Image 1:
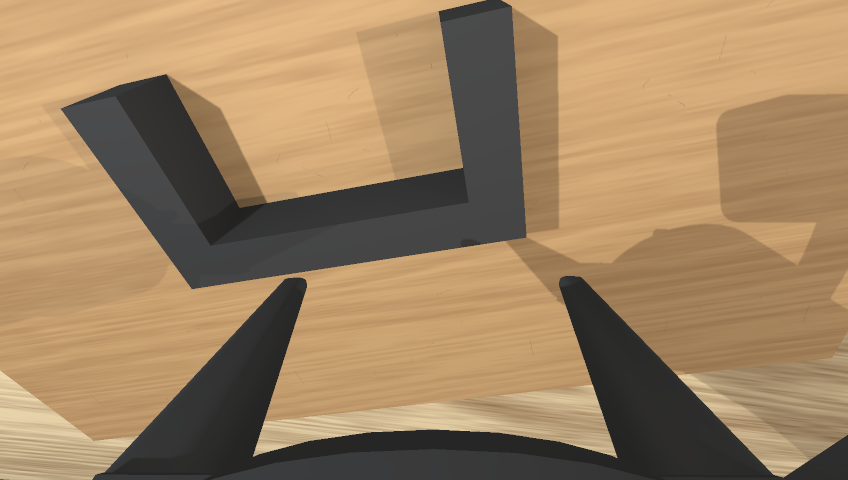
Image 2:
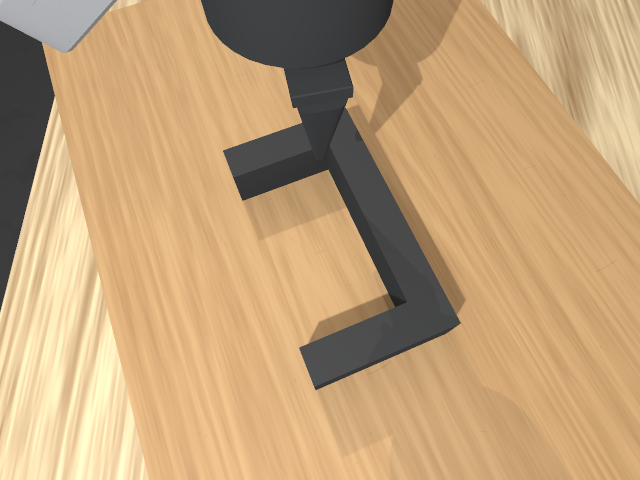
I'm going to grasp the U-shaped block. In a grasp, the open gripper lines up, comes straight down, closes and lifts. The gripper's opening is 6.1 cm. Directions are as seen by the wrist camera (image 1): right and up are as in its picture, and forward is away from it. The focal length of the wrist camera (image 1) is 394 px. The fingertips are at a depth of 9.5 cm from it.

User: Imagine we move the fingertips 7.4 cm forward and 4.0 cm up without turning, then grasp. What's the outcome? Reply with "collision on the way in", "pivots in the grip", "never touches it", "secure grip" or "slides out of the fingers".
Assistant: collision on the way in

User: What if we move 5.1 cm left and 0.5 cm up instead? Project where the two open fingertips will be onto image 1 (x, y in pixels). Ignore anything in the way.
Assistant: (95, 263) and (345, 261)

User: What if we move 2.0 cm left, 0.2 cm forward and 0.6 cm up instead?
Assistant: (227, 256) and (474, 254)

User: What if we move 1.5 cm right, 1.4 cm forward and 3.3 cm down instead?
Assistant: (376, 395) and (596, 395)

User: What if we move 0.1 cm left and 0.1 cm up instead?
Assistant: (303, 276) and (556, 275)

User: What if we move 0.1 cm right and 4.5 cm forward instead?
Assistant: (348, 269) and (519, 268)

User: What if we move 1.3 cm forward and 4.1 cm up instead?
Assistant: (320, 129) and (542, 126)

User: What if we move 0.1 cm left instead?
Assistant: (302, 283) and (555, 281)

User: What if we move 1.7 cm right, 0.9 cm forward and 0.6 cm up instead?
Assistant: (379, 256) and (610, 255)
